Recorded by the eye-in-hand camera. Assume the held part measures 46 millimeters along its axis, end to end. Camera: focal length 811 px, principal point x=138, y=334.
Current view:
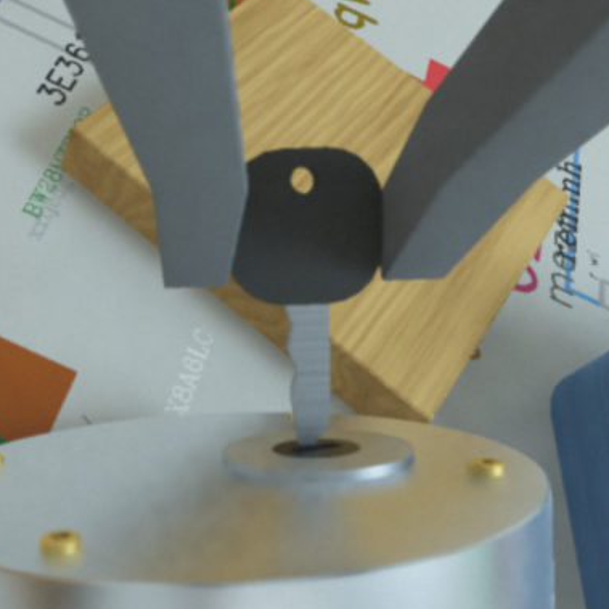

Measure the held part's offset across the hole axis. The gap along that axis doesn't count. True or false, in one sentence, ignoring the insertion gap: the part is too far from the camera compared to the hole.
True, it is too far from the camera.
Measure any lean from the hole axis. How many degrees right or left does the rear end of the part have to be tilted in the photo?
2° left.
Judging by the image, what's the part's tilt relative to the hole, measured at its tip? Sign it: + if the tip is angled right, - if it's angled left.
-2°
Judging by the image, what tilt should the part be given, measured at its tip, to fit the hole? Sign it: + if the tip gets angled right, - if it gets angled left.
2°
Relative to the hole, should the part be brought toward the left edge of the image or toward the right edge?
It should be brought toward the right edge.
